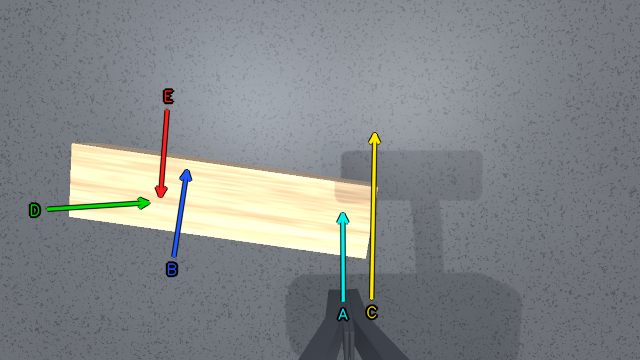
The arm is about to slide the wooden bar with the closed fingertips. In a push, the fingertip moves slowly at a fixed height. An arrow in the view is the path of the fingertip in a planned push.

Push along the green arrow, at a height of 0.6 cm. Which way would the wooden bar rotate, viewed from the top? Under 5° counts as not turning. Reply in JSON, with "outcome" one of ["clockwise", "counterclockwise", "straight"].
{"outcome": "straight"}
